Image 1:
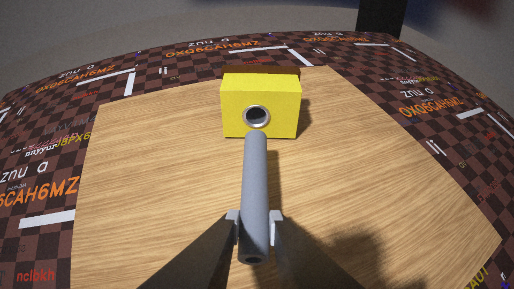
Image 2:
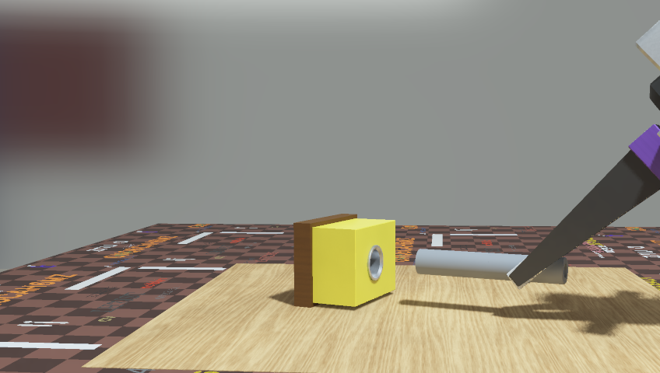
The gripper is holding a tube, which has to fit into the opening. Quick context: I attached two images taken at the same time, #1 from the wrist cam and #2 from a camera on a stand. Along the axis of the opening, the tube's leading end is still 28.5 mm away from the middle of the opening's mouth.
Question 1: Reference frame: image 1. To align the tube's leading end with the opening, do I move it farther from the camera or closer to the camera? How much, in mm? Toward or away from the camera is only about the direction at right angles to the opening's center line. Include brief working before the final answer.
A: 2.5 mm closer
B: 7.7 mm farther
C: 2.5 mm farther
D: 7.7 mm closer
Image 1: tip at [255, 138], opening at [256, 117]
Image 2: tip at [419, 261], opening at [376, 262]
Let g be the gap along the axis, d the offset away from image 1's camera, and s the offset to the right in image 1
s ≈ 0.0 mm
In image 1 it looks 14.5 mm out along the axis: 0.58 g + 0.81 d = 14.5
In image 2 it looks 26.0 mm out along the axis: 0.92 g + 0.07 d + 0.4 s = 26.0
Solving: g = 28.4 mm, d = -2.5 mm
Final answer: C
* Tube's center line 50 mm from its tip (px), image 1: [254, 197]
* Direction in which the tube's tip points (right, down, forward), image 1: [0.01, -0.67, 0.74]
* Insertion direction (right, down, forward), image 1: [0.01, -0.67, 0.74]
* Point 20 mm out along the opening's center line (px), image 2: [406, 264]
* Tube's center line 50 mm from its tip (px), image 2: [501, 266]
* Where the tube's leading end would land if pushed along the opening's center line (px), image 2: [376, 258]
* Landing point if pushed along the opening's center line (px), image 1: [256, 114]
